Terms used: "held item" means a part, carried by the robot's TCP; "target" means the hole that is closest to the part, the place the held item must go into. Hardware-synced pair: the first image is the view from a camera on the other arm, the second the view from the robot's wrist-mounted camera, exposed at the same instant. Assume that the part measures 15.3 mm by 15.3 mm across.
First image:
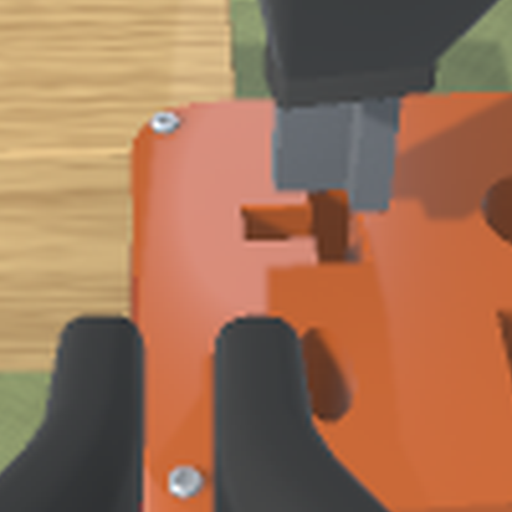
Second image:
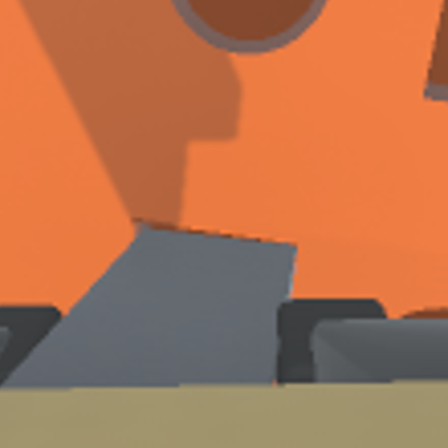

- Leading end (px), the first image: (325, 181)
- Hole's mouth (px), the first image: (303, 220)
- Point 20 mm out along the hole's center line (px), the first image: (308, 117)
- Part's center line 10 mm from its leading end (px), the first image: (330, 124)
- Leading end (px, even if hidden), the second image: (214, 309)
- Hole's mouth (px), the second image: (202, 306)
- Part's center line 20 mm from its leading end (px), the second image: (186, 373)
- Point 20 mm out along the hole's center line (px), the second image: (192, 371)
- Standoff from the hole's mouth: 8.8 mm
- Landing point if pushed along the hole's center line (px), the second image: (217, 284)
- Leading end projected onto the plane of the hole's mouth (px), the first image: (322, 226)
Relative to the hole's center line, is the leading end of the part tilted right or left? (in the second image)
Right
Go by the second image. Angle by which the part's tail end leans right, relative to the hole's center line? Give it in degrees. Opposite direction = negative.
-5
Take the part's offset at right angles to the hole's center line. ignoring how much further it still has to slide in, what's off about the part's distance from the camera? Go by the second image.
it's too close
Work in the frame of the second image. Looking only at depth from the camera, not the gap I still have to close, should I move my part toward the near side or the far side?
Toward the far side.
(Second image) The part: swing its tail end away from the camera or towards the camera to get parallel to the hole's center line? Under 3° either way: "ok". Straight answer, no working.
ok
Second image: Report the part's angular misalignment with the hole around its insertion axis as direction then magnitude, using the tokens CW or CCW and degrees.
CCW 3
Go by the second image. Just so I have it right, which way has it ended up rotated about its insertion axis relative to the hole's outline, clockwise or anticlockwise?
Anticlockwise
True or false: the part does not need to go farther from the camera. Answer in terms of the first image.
False
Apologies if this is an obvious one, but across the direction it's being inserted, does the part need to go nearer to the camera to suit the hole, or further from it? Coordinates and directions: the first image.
further
